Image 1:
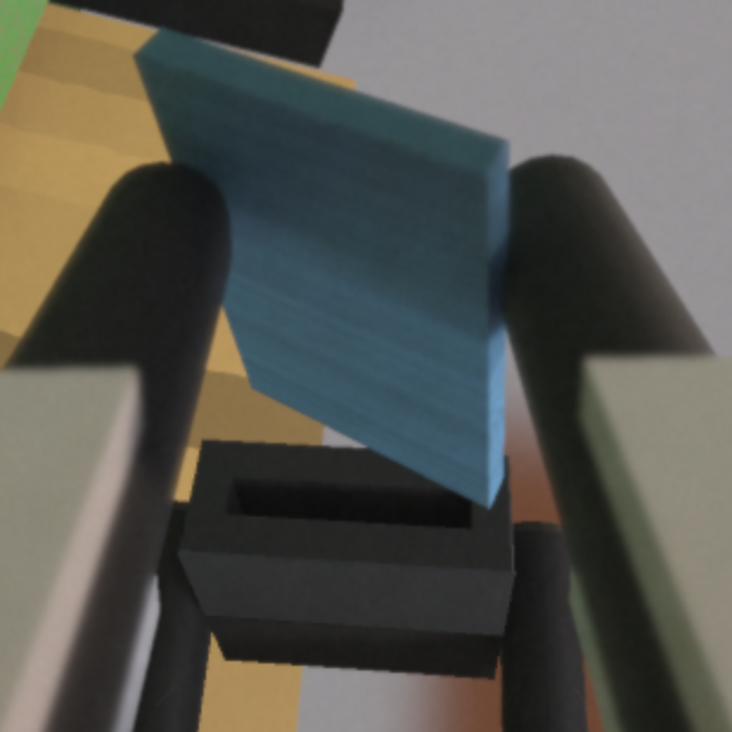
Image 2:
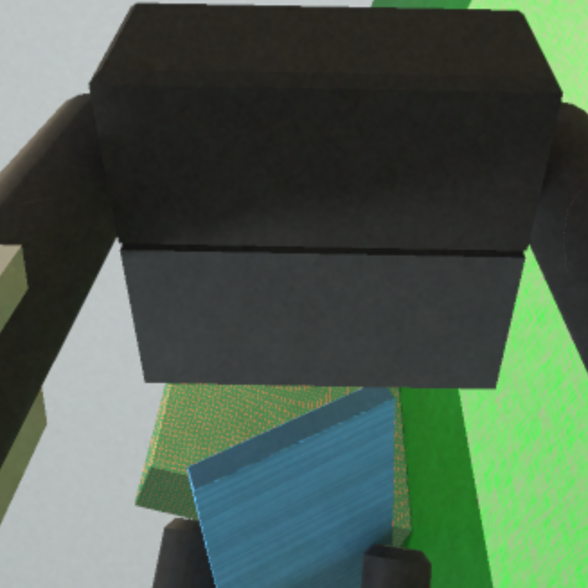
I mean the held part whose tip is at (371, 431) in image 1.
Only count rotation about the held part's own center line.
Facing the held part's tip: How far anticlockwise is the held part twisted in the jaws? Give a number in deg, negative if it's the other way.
30
